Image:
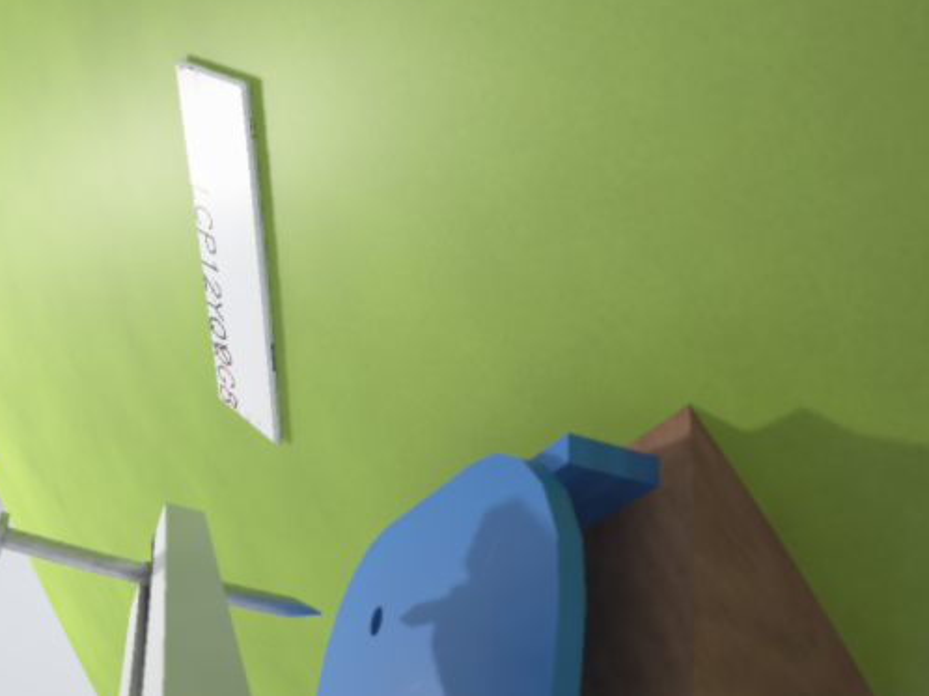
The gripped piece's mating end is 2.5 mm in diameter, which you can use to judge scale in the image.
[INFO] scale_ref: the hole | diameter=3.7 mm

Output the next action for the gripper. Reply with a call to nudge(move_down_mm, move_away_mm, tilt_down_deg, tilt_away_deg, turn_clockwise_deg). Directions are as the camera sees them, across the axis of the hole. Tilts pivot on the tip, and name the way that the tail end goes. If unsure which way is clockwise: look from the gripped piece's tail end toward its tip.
nudge(-0.4, 0.4, -1, 1, 0)
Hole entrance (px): x=376, y=621
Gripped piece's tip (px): x=321, y=613
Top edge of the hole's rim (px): x=379, y=606
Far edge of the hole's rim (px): x=371, y=620
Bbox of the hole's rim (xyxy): [370, 606, 382, 636]
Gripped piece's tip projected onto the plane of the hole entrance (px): x=376, y=625
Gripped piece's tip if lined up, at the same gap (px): x=321, y=609
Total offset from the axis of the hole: 0.6 mm
